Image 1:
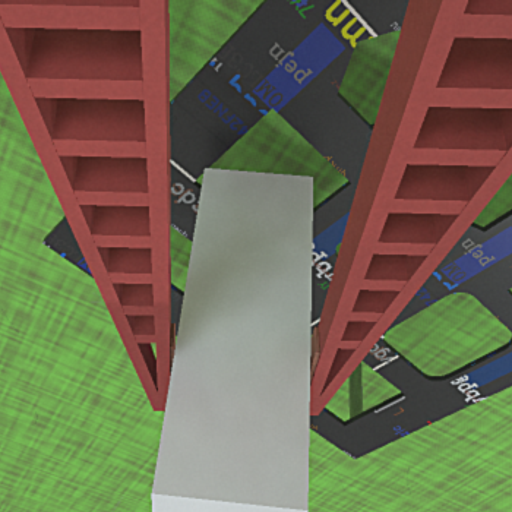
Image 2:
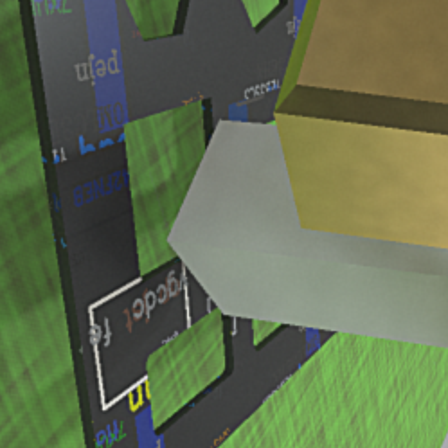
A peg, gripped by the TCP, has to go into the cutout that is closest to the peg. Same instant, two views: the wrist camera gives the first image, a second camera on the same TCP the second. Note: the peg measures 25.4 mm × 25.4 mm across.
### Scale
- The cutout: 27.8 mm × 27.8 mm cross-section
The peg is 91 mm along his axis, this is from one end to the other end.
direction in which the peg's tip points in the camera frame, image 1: [0.12, -0.80, 0.59]
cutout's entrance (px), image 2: (177, 186)
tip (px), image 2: (221, 220)
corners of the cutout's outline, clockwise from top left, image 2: (123, 124), (211, 96), (221, 237), (141, 283)
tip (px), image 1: (253, 217)

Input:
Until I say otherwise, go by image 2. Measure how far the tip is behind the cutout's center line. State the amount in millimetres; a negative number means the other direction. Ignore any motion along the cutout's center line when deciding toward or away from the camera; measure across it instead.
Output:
1.8

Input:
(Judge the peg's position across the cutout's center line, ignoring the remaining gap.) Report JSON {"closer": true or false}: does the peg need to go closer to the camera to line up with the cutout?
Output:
{"closer": true}
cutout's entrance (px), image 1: (270, 183)
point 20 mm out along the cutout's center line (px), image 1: (266, 234)
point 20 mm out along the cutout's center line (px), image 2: (277, 198)
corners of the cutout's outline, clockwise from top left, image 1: (192, 183), (272, 108), (351, 183), (269, 247)
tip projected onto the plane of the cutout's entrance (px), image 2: (180, 215)

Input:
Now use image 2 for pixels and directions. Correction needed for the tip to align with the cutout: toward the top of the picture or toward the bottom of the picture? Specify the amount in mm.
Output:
5.1 mm up

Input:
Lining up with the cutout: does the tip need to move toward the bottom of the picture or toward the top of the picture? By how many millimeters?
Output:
5.1 mm up
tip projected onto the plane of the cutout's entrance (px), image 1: (255, 196)
